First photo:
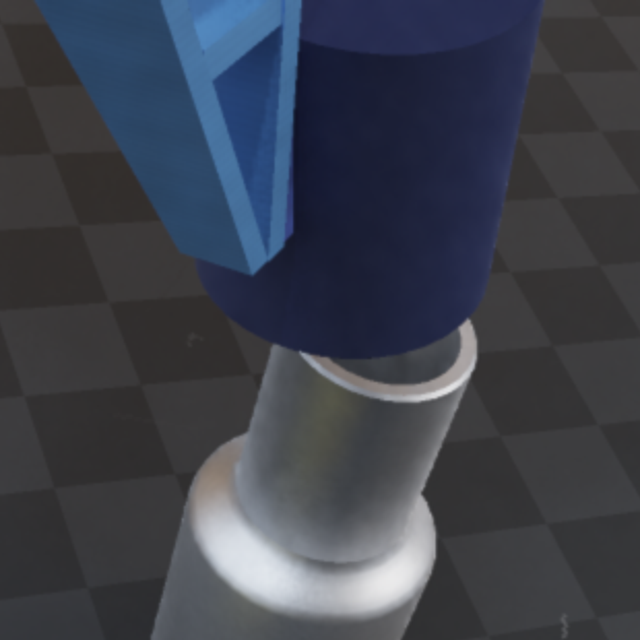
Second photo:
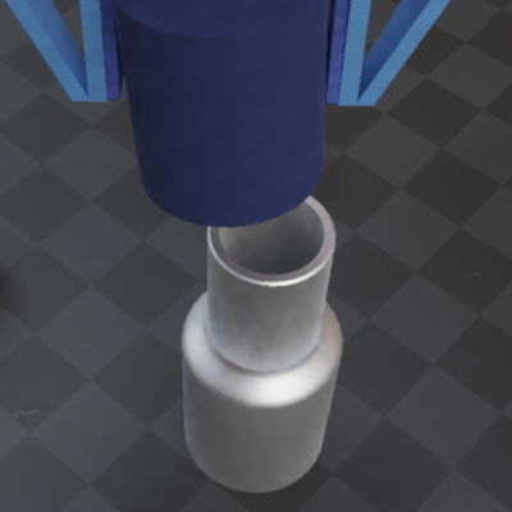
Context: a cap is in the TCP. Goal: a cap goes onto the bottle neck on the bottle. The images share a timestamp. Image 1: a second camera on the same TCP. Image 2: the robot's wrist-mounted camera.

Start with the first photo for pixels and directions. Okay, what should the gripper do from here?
Swing the cap's top 9 degrees right, pivoting on its leading end. Move the cap 4.2 mm right and 3.7 mm away from the camera. Then guide it straight on.
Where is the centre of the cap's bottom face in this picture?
(341, 259)
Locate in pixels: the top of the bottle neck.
(382, 325)
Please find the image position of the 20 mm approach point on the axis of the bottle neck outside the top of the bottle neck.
(463, 95)
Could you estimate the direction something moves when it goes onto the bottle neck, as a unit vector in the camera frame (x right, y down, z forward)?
[-0.21, 0.60, 0.77]
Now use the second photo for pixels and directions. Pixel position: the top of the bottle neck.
(271, 232)
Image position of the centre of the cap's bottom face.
(231, 165)
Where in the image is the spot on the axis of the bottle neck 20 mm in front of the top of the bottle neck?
(283, 101)
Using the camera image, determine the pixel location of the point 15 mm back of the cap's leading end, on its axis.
(223, 45)
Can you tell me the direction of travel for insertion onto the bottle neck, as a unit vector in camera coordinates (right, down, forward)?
[0.01, 0.51, 0.86]
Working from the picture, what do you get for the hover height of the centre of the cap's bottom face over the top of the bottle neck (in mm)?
7.6 mm
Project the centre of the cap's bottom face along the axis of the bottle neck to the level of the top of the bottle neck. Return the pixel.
(229, 210)
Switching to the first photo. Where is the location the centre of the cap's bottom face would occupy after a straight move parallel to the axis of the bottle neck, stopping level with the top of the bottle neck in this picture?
(316, 340)
